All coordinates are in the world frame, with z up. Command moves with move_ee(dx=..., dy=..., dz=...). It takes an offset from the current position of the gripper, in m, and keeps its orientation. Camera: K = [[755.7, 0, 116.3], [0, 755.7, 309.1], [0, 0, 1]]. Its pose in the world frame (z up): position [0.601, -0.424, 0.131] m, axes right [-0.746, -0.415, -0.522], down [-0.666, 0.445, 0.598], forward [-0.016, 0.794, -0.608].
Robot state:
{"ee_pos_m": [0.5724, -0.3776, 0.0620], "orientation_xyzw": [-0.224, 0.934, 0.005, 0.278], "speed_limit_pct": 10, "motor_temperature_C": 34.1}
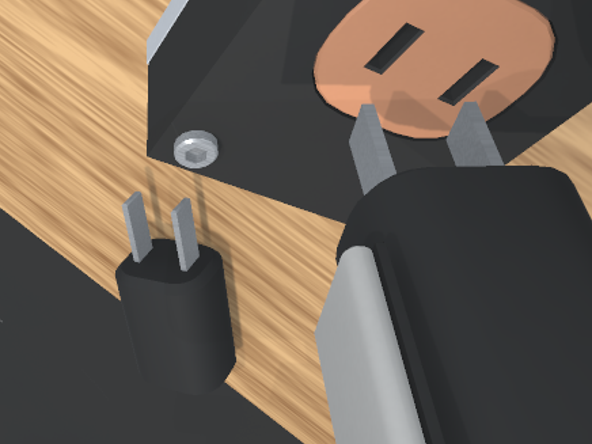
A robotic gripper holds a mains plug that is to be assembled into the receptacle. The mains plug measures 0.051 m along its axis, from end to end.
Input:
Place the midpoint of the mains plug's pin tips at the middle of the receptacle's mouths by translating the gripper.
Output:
move_ee(dx=0.0022, dy=-0.0026, dz=-0.0087)
